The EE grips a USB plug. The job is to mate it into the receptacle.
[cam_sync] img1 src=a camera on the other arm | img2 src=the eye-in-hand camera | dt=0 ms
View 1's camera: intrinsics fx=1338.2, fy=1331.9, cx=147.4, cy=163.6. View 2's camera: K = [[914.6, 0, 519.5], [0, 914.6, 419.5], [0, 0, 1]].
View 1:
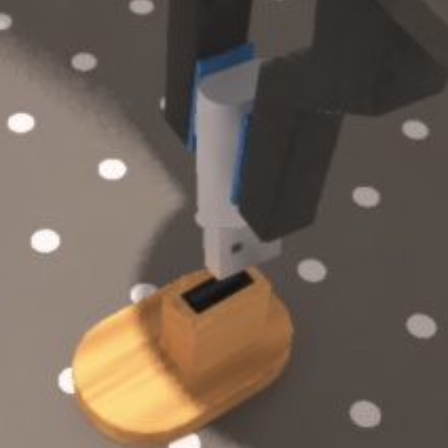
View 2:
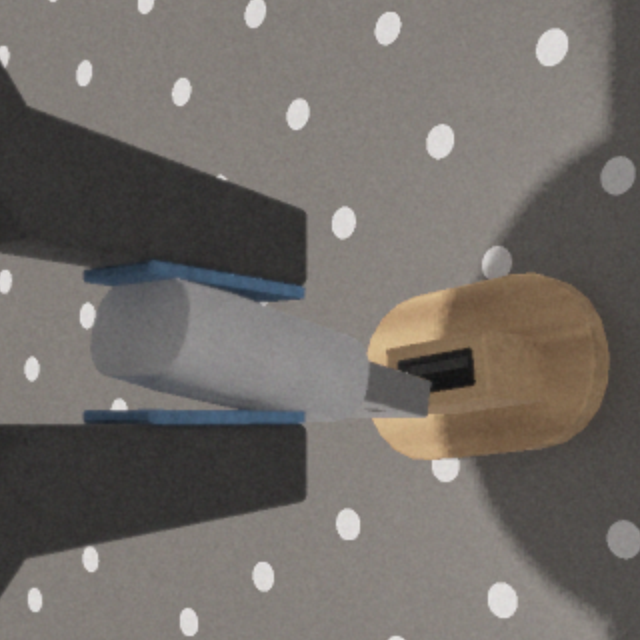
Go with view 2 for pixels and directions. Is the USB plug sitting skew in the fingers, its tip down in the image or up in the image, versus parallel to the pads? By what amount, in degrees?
Down, 9°
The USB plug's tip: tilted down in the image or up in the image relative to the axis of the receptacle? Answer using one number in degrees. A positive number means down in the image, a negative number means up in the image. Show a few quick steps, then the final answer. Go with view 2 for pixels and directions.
Tip at (390, 400)
30 mm back along its center line: (187, 341)
If it were straight, that would be at (183, 395)
The difference has a component of 53.6 px up in the image
At about 10.75 px/mm, that's 53.6 / 10.75 = 5.0 mm
Its tail end leans asin(5.0 / 30) = 10° that way, so its tip points down in the image
Answer: 10
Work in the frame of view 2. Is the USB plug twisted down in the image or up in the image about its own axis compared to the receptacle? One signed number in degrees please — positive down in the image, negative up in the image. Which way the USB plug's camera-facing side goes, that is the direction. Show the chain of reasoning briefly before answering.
Across its tip, its midline runs from (388, 418) to (392, 382)
Matched to the receptacle, that would run from (390, 418) to (390, 382)
So it's rolled about 6° down in the image
Answer: 6
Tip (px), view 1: (243, 260)
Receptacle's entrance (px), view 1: (217, 288)
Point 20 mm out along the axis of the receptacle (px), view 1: (227, 211)
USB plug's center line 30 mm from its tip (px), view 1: (243, 111)
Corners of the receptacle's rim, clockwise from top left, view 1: (179, 295), (237, 262), (256, 281), (197, 315)
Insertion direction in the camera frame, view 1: [-0.04, 0.68, 0.73]
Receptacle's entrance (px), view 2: (435, 373)
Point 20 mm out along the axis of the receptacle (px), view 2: (329, 365)
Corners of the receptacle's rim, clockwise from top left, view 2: (396, 360), (472, 346), (476, 385), (399, 397)
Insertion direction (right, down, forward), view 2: [0.52, 0.00, 0.85]
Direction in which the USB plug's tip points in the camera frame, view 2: [0.51, 0.16, 0.84]
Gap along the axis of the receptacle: 11.0 mm
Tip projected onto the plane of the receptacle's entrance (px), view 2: (444, 401)
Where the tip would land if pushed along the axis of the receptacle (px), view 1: (237, 301)
